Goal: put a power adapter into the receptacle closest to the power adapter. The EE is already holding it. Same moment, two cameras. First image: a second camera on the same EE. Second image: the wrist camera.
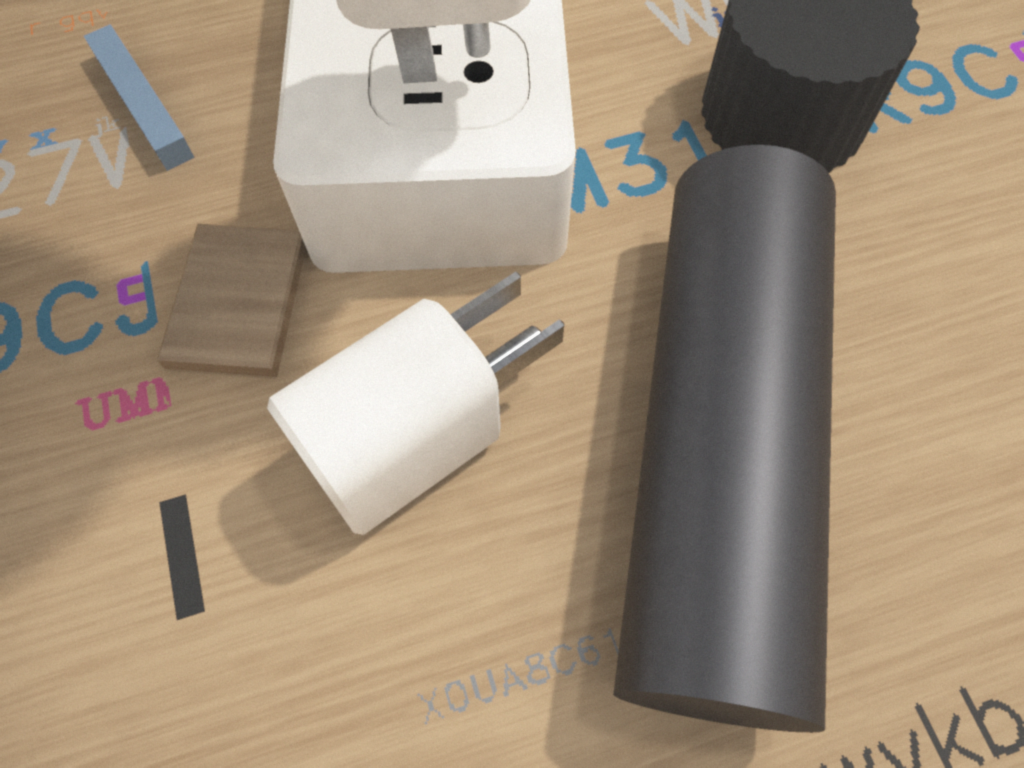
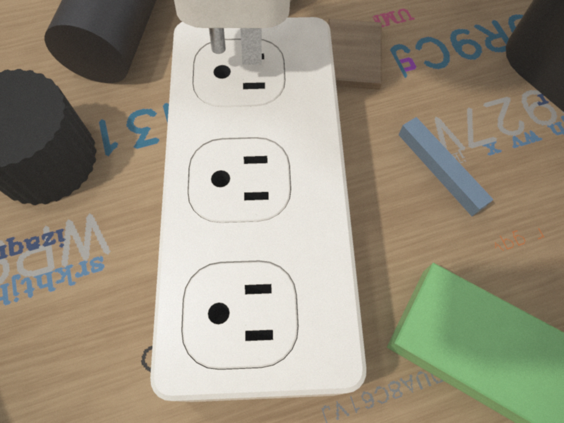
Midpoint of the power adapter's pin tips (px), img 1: (447, 51)
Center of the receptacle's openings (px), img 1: (449, 72)
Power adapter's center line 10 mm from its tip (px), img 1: (441, 11)
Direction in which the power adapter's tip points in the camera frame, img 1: [0.04, 0.34, 0.94]
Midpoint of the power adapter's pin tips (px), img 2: (236, 50)
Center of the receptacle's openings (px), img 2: (239, 71)
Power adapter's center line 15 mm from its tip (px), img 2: (233, 11)
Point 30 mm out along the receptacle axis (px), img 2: (231, 1)
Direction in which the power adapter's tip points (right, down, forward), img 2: [-0.04, 0.48, 0.88]
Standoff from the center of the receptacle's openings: 7.7 mm
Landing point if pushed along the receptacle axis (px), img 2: (238, 65)
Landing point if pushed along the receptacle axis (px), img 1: (450, 82)
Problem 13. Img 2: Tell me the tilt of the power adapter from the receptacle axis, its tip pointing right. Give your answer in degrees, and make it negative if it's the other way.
-2.3
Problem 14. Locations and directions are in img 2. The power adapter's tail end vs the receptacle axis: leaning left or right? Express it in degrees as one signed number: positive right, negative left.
+2.3
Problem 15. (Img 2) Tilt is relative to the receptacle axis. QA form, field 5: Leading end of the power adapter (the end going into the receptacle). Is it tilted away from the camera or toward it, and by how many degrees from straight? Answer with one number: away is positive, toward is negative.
-5.1°
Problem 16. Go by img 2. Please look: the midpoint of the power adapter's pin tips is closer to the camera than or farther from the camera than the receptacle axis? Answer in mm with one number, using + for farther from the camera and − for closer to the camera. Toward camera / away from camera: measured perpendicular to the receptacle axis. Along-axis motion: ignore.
+2.5
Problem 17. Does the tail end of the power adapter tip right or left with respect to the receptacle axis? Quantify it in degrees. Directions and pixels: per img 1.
Left, 2.2°
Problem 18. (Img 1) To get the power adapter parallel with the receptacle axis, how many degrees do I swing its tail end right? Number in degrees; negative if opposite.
+2.2
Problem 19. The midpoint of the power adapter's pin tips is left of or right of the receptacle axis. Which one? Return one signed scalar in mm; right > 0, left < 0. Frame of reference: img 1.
+0.1
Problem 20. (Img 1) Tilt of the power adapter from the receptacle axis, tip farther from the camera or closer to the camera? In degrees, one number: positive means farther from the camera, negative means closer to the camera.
+5.1
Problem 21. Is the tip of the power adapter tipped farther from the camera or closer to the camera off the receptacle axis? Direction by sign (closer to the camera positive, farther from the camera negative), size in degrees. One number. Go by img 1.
-5.1
